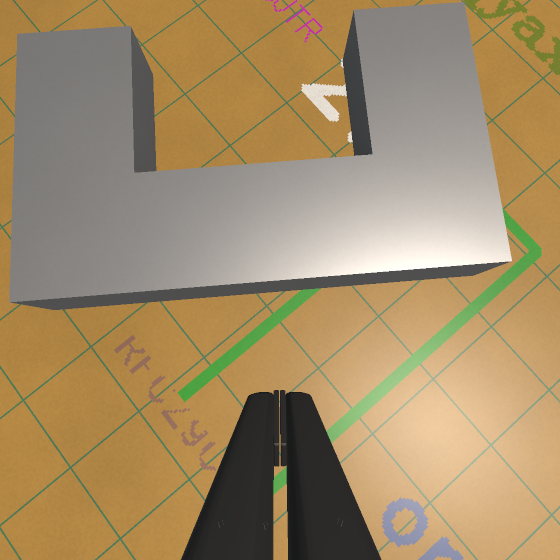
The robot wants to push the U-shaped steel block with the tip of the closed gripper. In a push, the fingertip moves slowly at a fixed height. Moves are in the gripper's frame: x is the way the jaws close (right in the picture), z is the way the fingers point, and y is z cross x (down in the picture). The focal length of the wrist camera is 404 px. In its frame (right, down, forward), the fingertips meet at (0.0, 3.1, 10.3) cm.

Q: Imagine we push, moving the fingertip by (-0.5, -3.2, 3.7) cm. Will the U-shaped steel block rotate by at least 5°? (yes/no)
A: no
